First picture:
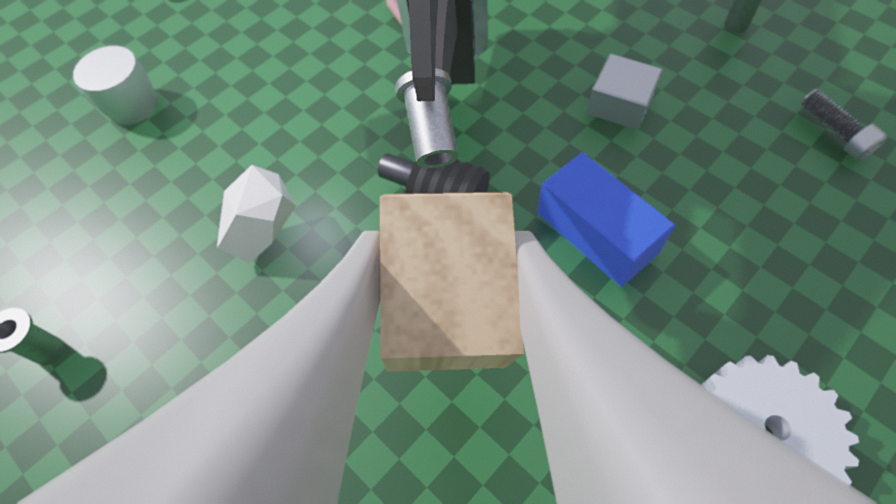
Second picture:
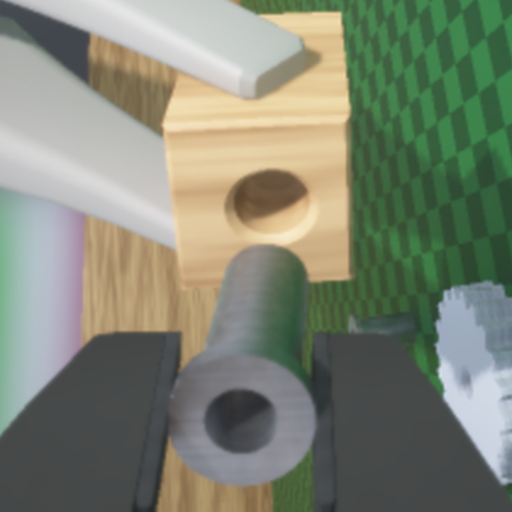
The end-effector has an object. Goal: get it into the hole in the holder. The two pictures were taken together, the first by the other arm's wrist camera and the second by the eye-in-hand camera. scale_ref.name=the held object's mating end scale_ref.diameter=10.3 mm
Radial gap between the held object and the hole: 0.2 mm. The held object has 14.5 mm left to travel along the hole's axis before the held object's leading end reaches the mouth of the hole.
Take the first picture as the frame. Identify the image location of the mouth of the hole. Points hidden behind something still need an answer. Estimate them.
(443, 215)

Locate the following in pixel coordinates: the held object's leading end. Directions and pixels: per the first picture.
(437, 159)

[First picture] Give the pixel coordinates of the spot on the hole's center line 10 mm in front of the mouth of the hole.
(441, 176)

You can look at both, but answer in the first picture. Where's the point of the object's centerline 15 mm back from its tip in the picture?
(426, 103)

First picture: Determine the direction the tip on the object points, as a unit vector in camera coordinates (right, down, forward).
[0.18, 0.95, -0.24]

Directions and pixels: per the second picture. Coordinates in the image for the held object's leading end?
(266, 282)

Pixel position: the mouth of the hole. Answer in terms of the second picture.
(271, 208)

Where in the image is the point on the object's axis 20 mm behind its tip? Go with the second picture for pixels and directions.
(241, 417)

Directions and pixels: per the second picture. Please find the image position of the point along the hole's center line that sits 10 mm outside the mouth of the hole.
(267, 260)

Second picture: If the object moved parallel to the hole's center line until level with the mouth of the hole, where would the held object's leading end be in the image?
(272, 203)

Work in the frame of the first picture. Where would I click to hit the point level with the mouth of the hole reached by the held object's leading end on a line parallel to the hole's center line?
(439, 215)

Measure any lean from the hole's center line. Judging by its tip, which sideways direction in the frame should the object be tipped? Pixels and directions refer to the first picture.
Left

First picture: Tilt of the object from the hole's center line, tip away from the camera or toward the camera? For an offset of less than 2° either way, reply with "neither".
Away

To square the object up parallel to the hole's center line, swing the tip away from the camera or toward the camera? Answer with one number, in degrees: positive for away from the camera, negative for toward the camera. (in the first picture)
-3
